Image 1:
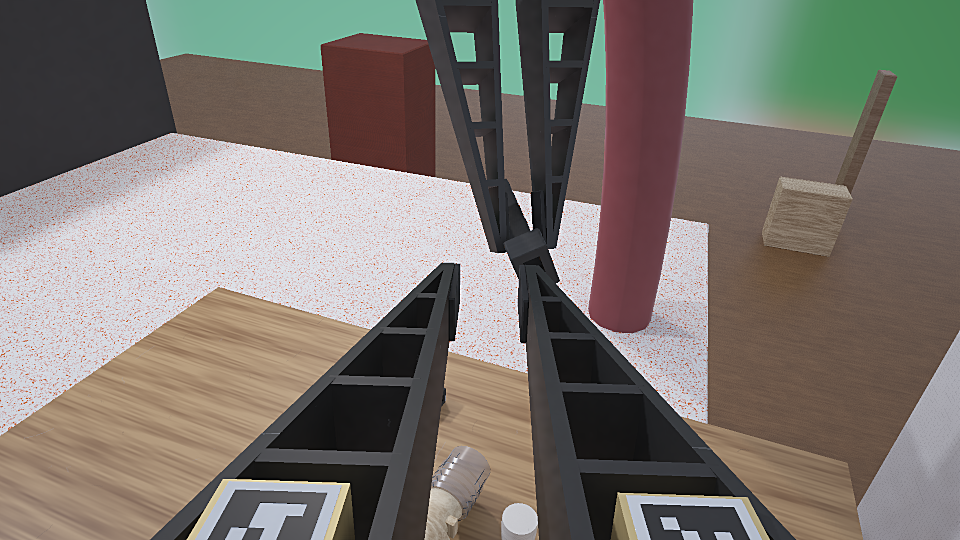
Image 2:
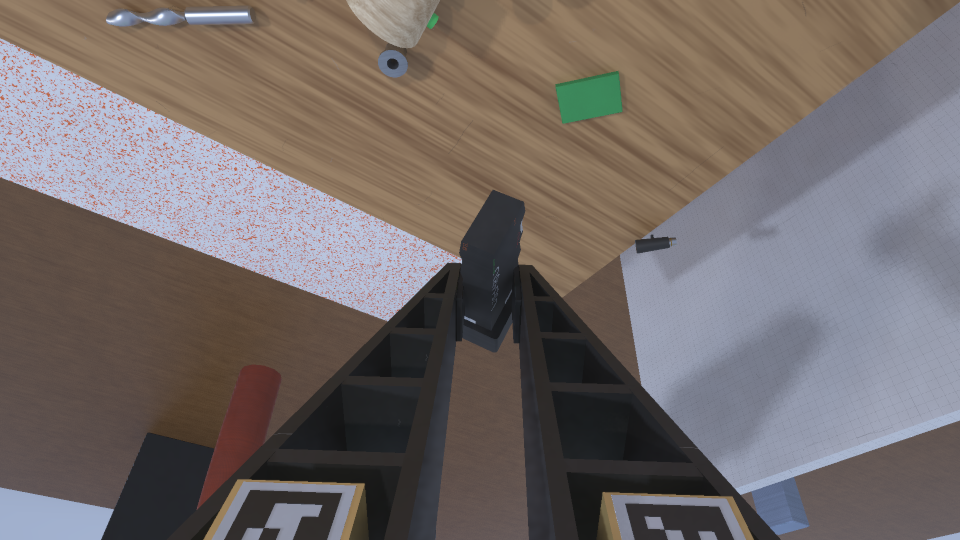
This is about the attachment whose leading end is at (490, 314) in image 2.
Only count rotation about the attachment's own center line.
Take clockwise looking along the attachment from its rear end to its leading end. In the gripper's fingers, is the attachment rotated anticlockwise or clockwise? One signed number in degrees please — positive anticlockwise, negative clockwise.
-25

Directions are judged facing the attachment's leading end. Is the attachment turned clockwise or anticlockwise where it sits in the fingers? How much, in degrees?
25° anticlockwise
